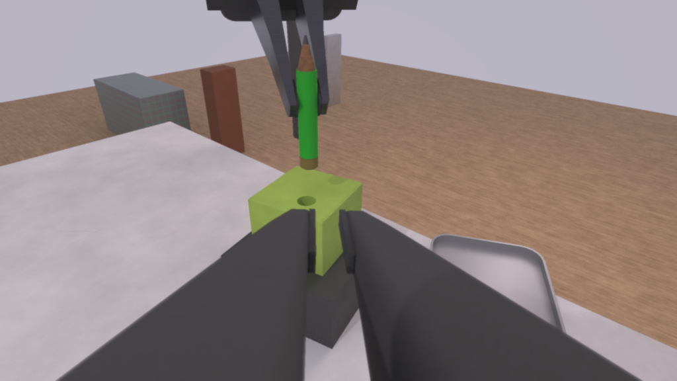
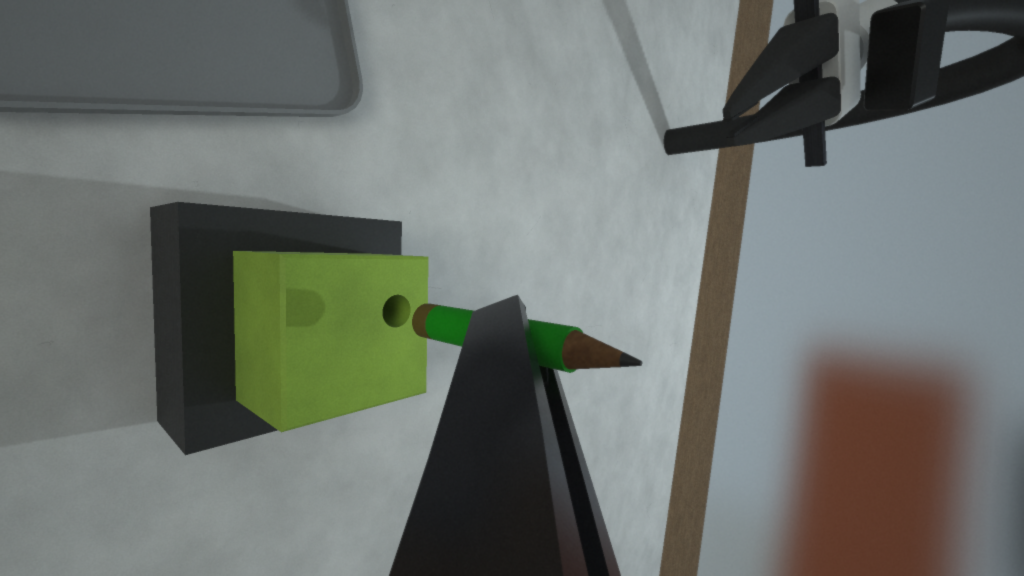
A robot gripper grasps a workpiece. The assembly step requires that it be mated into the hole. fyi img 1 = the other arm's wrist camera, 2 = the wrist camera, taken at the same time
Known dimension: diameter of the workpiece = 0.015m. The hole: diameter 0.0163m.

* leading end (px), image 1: (309, 166)
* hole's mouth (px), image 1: (306, 200)
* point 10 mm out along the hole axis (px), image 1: (306, 190)
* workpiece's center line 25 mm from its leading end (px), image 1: (308, 137)
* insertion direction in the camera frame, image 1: [-0.02, 0.87, 0.50]
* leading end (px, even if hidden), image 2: (424, 320)
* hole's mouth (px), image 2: (396, 311)
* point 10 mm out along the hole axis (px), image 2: (409, 313)
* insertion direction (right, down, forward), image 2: [-0.75, -0.08, 0.65]
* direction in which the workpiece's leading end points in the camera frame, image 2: [-0.75, -0.08, 0.65]
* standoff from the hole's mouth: 29.7 mm
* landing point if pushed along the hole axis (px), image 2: (386, 312)
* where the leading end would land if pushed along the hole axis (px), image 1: (310, 197)
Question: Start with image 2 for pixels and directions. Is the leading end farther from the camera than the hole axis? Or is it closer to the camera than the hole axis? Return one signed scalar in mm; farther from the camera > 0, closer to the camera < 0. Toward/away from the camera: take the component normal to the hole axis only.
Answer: -5.7
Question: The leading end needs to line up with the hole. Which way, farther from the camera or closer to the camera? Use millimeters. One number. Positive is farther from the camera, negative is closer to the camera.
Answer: 5.7
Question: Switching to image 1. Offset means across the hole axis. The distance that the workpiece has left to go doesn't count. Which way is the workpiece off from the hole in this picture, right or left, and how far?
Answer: Right, 3.1 mm
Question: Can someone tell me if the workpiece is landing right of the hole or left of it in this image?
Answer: It's landing right of it.
